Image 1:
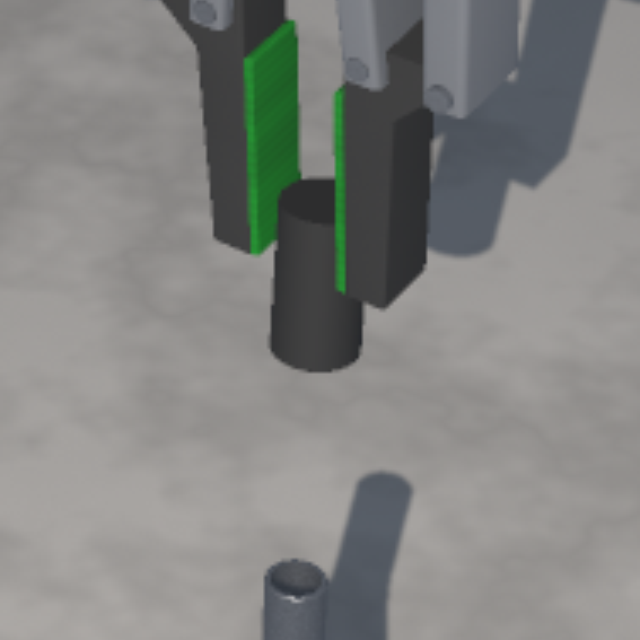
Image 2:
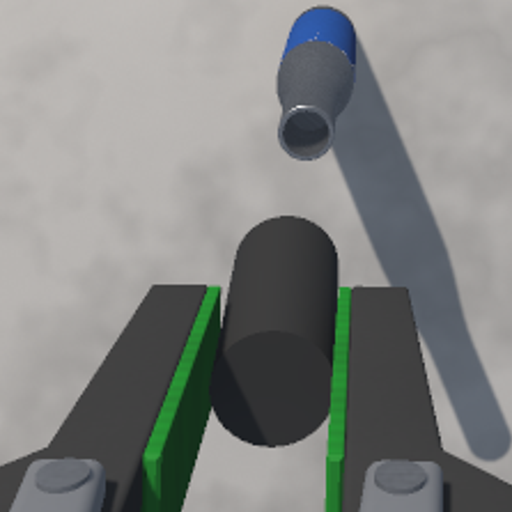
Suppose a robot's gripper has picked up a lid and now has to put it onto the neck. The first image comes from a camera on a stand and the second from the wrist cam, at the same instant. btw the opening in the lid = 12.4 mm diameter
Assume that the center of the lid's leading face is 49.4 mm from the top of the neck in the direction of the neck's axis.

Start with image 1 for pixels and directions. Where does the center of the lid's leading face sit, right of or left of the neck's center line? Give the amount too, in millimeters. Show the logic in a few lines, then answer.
Leading end at [315, 348], neck at [296, 578]
Gap along the axis ≈ 49.4 mm
Pushed straight on, it lands at [304, 570]
Its miss has a component of 8.1 px right
Scale that way ≈ 5.61 px/mm
Offset = 8.1 / 5.61 = 1.4 mm
So: Right, 1.4 mm

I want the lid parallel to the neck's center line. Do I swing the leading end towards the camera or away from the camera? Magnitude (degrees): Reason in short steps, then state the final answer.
If it were straight, the lid would be seen about 54° from end-on
It's seen about 58° from end-on
Its back end leans 58 - 54 = 4° away from the camera, so its leading end points towards the camera
So: Away, 4°

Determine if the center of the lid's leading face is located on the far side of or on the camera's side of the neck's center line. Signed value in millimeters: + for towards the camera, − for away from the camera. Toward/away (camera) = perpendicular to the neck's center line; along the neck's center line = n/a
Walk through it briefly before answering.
Image 1: leading end at [315, 348], neck at [296, 578]
Image 2: leading end at [286, 263], neck at [306, 133]
Let g be the gap along the axis, d the offset away from image 1's camera, and s the offset to the right in image 1
s ≈ 1.4 mm
In image 1 it looks 39.5 mm out along the axis: 0.77 g + 0.64 d = 39.5
In image 2 it looks 0.6 mm across the axis (right is positive): 0.65 d - 0.76 s = 0.6
Solving: g = 49.2 mm, d = 2.6 mm
So: -2.6
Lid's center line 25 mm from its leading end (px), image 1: [323, 224]
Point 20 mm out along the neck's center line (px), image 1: [300, 491]
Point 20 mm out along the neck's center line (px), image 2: [299, 171]
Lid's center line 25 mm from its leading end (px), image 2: [275, 366]
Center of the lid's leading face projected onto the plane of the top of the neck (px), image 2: [306, 148]
